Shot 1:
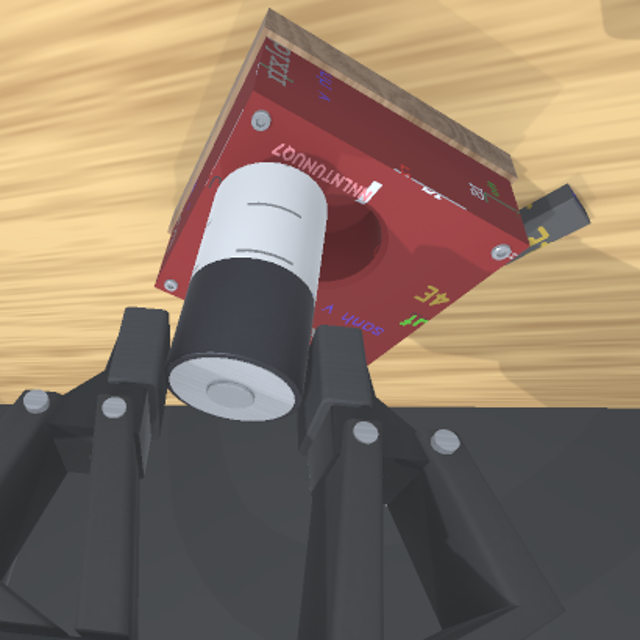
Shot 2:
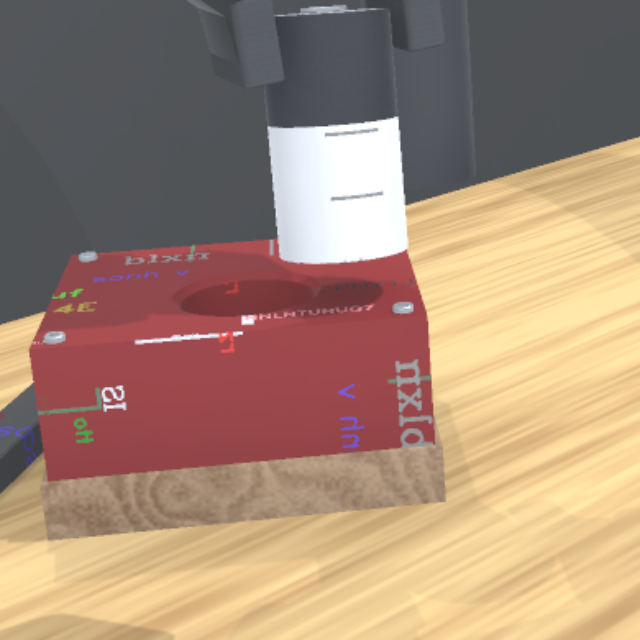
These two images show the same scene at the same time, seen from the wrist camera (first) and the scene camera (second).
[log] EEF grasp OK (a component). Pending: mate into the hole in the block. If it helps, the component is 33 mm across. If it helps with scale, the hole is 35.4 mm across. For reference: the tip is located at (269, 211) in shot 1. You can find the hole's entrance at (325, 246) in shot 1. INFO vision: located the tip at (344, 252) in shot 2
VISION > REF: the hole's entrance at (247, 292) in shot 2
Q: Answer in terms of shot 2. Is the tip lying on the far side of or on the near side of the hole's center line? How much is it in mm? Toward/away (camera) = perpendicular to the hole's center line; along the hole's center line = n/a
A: near side, 10.3 mm
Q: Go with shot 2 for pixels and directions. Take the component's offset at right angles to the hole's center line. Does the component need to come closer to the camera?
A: No.
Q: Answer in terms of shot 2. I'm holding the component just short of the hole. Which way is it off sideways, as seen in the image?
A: Right.
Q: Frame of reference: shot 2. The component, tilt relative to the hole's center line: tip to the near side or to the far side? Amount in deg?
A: near side, 7°
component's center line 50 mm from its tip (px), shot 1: (239, 353)
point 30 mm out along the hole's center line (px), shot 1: (322, 311)
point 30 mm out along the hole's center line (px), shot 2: (236, 181)
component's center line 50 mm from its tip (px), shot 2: (327, 56)
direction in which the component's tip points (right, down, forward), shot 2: [0.07, 0.98, 0.19]
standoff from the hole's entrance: 11.6 mm
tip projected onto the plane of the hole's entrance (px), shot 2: (347, 295)
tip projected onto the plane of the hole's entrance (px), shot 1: (273, 187)
